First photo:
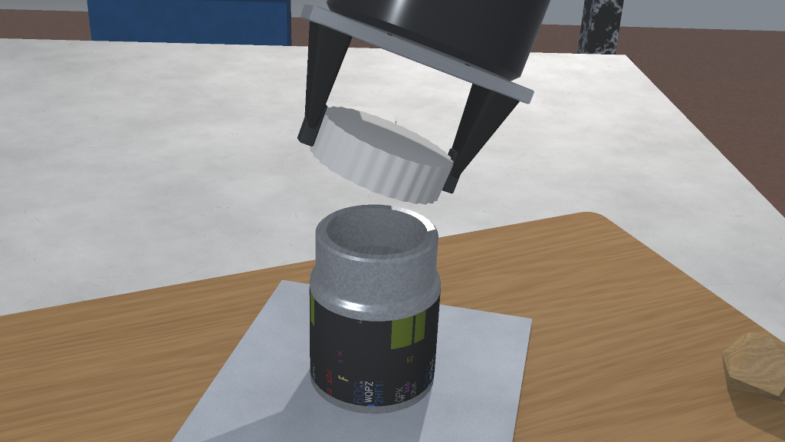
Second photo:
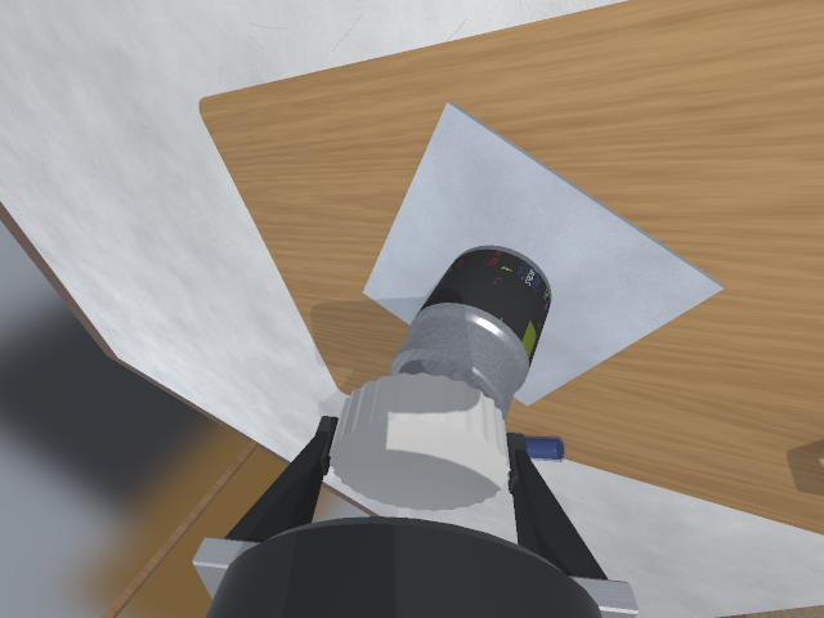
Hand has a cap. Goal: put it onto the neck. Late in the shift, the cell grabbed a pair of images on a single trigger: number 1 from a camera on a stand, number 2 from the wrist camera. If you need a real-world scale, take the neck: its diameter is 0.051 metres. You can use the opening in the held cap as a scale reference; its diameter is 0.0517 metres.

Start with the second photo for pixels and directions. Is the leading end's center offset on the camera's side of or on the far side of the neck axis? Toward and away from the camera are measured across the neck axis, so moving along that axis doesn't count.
Camera's side
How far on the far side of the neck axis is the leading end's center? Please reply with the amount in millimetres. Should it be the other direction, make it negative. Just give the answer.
-10.5
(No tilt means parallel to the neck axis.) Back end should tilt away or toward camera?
away
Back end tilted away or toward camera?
toward
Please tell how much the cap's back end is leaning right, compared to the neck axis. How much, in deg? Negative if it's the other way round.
20
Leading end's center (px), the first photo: (374, 171)
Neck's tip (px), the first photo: (377, 230)
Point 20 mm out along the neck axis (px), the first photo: (378, 186)
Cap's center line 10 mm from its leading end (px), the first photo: (383, 149)
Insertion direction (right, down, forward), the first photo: [-0.04, 0.89, 0.45]
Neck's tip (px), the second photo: (443, 396)
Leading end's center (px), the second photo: (421, 426)
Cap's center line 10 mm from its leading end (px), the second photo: (419, 453)
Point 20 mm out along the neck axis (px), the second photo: (422, 437)
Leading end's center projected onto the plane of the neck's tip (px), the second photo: (445, 380)
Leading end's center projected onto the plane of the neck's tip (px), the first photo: (373, 218)
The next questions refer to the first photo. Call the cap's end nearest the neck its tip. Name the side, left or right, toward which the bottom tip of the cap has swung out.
left
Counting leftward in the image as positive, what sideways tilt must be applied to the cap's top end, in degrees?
20°
